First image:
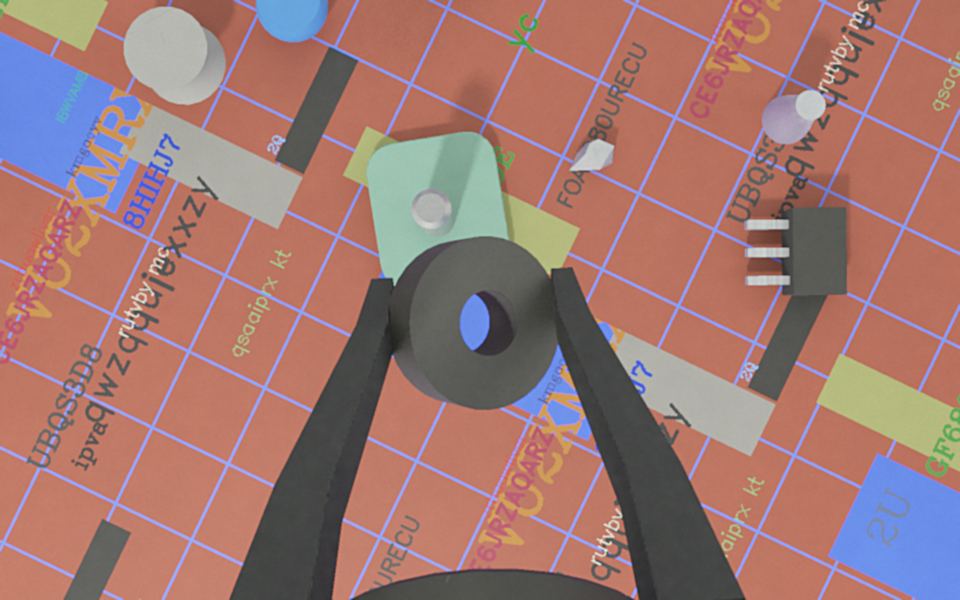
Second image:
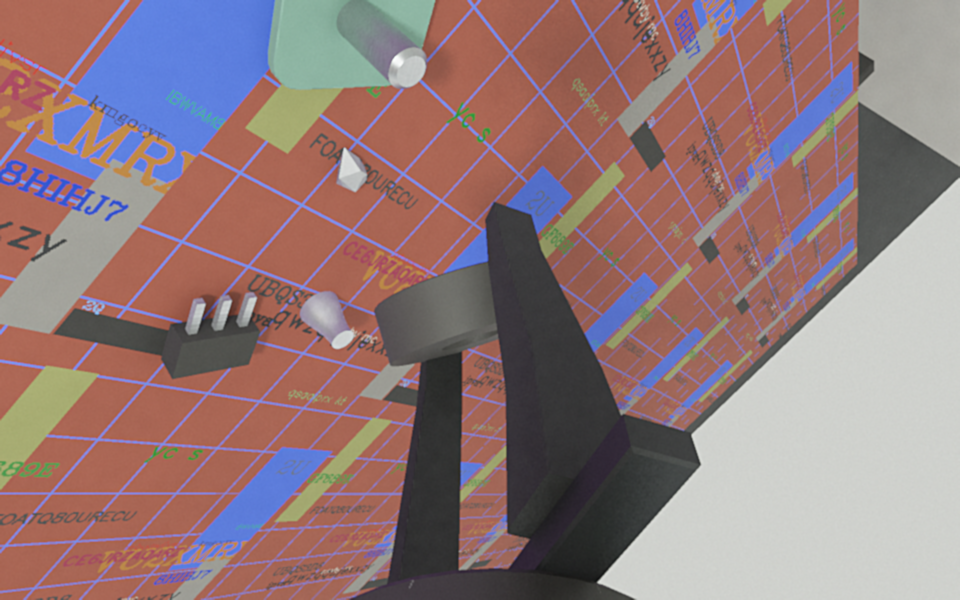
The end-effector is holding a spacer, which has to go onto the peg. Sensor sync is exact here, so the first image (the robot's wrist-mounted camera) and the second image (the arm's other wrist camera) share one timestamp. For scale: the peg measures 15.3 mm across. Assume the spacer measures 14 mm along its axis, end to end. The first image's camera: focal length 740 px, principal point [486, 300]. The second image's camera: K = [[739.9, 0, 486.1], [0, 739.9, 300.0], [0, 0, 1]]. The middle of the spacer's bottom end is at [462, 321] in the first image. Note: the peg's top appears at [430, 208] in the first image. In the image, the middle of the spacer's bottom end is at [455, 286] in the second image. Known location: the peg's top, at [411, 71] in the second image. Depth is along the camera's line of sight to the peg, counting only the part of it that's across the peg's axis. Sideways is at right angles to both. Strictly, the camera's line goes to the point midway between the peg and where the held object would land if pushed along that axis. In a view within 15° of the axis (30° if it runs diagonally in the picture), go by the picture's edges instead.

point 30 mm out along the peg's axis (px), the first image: [423, 196]
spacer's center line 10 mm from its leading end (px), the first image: [481, 322]
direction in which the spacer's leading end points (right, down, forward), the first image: [-0.50, 0.01, 0.87]
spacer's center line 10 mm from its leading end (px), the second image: [467, 324]
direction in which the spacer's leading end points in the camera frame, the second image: [-0.30, -0.94, 0.14]
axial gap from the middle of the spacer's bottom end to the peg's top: 88 mm
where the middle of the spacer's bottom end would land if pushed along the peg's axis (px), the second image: [291, 100]
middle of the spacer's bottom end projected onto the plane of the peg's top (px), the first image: [470, 315]

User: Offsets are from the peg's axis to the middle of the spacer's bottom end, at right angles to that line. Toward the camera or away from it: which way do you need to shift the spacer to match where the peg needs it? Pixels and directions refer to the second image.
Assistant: Away

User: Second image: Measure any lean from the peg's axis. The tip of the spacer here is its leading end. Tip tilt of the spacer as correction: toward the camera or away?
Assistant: As correction, the tip should be tilted 17° away from the camera.

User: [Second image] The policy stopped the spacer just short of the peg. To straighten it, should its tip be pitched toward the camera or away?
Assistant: Its tip should be pitched away from the camera.

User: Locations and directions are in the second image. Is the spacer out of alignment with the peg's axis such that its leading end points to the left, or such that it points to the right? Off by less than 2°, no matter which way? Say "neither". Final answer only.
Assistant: right

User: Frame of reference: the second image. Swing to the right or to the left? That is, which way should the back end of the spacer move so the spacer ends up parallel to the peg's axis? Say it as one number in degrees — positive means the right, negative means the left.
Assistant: 25

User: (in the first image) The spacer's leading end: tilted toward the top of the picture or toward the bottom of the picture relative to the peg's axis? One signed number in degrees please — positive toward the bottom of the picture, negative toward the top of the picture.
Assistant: 0

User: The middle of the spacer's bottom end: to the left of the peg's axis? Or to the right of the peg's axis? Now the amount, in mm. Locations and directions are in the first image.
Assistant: 15 mm right

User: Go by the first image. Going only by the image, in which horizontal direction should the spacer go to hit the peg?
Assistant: Leftward
